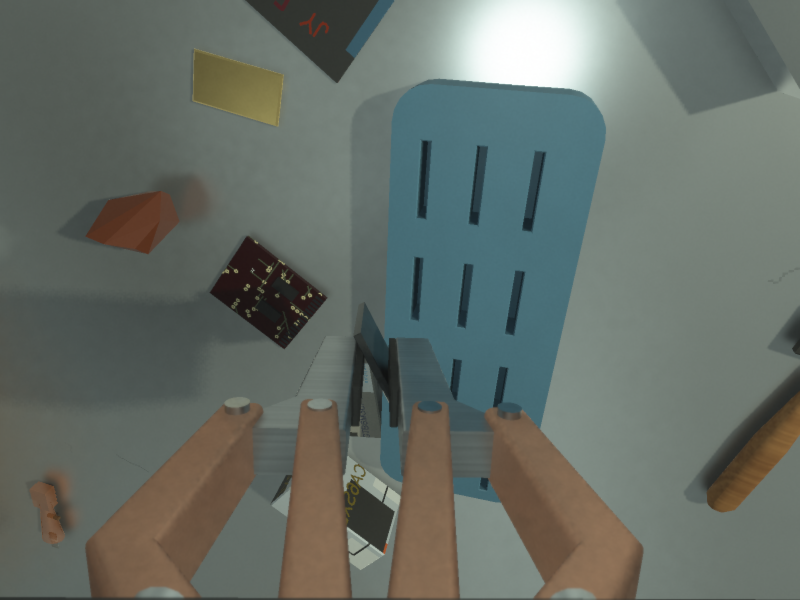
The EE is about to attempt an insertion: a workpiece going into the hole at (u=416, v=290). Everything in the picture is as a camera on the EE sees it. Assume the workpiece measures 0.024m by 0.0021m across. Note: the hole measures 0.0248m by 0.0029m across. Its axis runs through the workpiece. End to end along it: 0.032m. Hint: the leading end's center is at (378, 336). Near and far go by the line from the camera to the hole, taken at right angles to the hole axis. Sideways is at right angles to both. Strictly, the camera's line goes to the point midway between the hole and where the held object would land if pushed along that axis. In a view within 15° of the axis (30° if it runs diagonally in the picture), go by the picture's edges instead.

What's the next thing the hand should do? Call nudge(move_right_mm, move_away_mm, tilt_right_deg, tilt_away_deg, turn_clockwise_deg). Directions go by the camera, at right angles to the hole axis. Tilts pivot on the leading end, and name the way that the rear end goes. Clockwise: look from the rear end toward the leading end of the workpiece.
nudge(4.8, -6.0, -8, 19, 30)
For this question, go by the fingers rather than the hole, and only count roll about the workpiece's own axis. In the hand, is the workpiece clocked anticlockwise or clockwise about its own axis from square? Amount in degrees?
anticlockwise, 28°
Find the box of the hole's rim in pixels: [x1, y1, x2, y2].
[410, 257, 422, 321]
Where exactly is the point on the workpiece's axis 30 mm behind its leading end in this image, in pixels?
(378, 371)
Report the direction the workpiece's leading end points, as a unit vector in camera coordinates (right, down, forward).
[-0.04, -0.25, 0.97]
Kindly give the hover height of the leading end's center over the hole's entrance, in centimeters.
2.6 cm
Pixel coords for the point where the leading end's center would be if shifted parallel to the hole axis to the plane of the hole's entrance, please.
(397, 297)
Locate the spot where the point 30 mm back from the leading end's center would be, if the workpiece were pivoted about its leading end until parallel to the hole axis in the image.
(349, 394)
